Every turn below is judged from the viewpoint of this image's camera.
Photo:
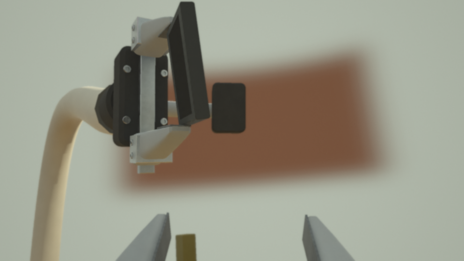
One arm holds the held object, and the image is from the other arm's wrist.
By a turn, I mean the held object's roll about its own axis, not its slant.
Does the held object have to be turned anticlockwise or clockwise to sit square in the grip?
Clockwise
